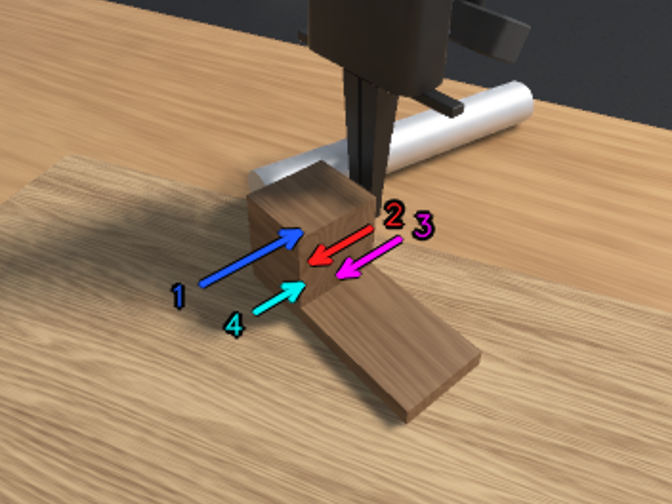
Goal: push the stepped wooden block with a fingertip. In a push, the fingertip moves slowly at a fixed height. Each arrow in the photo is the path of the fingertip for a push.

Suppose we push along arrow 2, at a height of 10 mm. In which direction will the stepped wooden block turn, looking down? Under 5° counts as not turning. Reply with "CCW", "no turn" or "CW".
CCW
